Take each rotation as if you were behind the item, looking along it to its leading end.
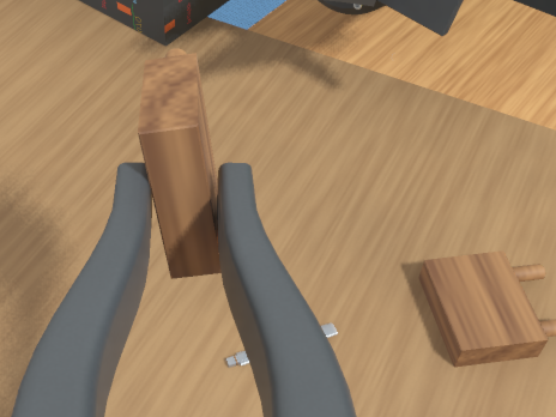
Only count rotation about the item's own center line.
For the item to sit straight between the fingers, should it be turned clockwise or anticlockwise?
Clockwise
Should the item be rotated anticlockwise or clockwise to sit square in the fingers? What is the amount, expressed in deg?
Clockwise, 9°
